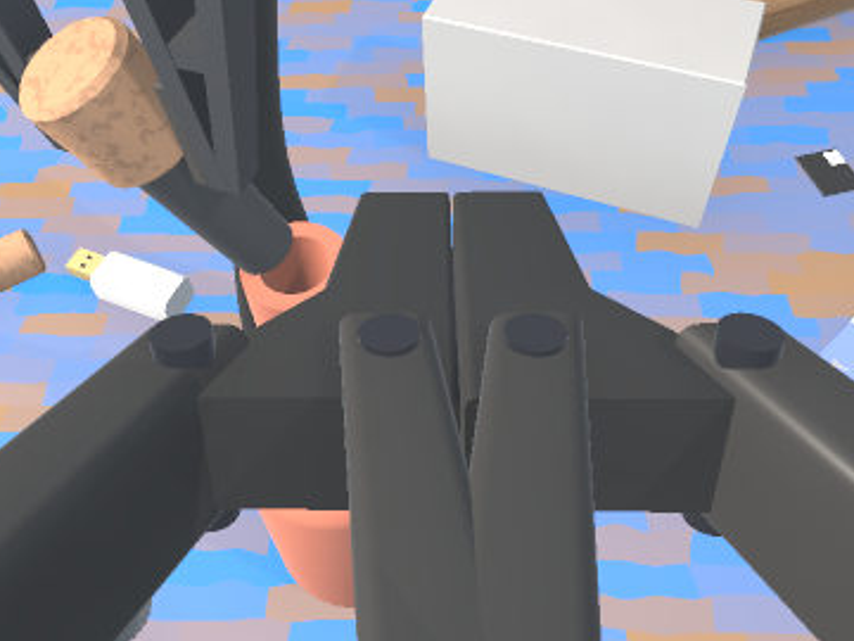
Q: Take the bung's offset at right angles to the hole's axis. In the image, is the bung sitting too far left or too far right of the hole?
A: Left
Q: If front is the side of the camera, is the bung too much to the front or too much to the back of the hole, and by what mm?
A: Too much to the back, 2.6 mm.
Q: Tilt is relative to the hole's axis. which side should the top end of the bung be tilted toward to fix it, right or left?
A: right
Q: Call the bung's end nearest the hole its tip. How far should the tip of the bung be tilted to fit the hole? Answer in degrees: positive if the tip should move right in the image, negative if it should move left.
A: -21°
